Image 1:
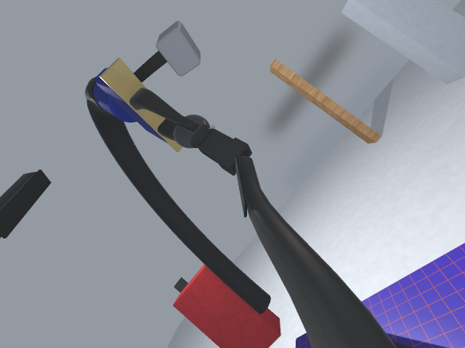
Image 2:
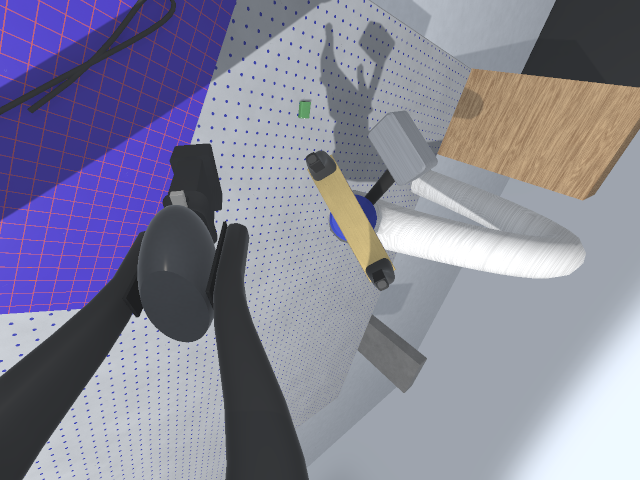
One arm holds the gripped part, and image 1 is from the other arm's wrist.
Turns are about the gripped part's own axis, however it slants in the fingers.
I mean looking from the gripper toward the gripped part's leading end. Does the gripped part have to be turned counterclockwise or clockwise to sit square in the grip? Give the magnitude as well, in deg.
counterclockwise, 1.6°
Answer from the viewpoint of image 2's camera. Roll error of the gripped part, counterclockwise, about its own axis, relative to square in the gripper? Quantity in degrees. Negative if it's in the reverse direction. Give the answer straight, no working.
-1.6
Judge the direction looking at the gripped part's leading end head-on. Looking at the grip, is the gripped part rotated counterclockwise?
yes
